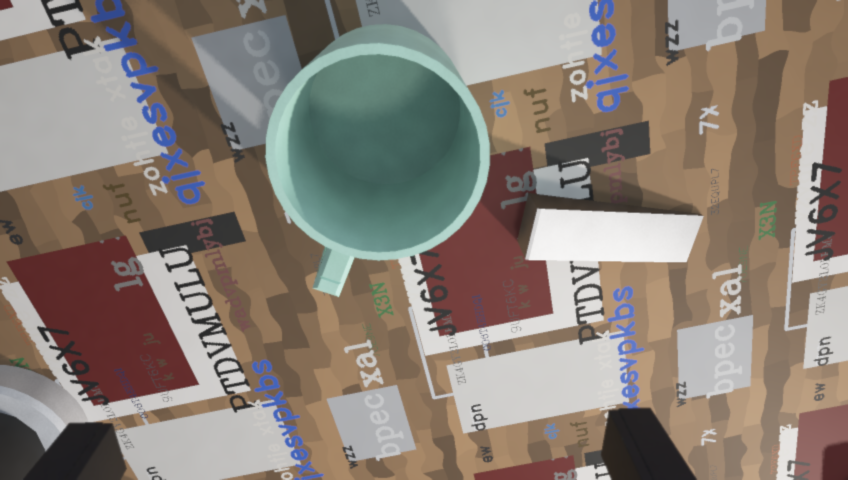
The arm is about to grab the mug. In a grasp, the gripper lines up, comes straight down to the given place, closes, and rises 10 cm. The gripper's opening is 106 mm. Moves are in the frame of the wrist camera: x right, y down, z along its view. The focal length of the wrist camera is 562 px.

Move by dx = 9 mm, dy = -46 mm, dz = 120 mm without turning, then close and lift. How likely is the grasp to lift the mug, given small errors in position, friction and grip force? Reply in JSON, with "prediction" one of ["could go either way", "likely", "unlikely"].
{"prediction": "likely"}

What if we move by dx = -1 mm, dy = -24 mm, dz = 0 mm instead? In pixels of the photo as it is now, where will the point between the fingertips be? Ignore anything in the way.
(363, 329)

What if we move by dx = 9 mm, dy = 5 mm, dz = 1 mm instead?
(404, 461)

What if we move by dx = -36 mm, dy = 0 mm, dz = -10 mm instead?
(183, 456)

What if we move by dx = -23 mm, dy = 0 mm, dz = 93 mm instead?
(329, 353)

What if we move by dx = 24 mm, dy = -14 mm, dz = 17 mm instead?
(470, 358)
